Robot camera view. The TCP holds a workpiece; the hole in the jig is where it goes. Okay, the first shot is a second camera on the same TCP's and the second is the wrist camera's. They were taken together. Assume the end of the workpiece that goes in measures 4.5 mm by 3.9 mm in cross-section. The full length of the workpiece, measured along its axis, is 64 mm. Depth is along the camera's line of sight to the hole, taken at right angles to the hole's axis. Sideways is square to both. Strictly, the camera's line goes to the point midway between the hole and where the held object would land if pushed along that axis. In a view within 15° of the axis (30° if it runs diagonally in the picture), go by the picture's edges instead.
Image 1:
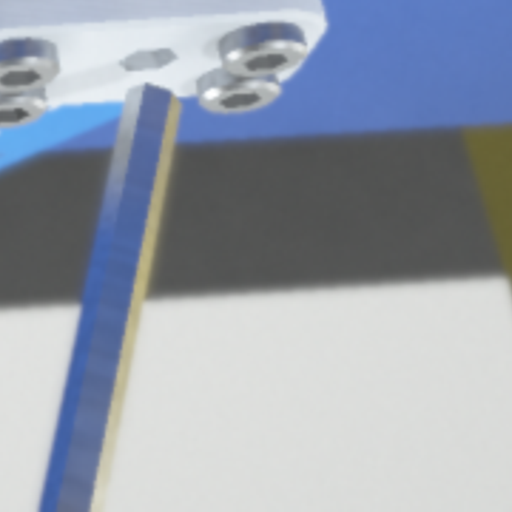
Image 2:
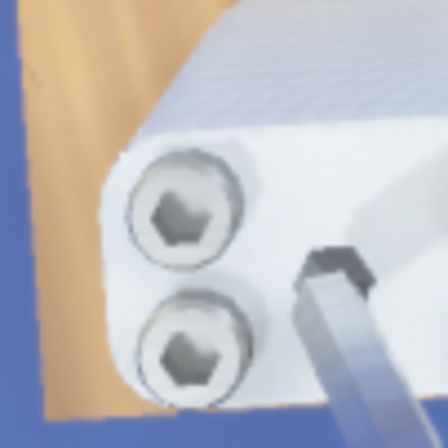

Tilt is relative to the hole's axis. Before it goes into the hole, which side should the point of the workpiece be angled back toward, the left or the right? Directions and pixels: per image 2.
It should be angled back toward the right.
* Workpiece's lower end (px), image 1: (154, 93)
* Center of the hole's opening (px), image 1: (148, 60)
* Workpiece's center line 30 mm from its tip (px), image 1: (77, 475)
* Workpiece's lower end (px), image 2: (326, 304)
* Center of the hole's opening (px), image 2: (334, 284)
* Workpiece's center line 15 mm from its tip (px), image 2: (382, 420)
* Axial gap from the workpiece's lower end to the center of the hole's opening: 2.9 mm
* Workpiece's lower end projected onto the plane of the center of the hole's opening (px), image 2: (334, 283)
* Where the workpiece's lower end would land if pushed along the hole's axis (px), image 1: (148, 60)

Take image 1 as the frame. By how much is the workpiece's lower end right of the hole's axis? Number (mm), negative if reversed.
0.0

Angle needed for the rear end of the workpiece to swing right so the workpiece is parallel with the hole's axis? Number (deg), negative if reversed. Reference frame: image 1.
20

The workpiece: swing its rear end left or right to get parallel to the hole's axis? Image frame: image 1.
Right
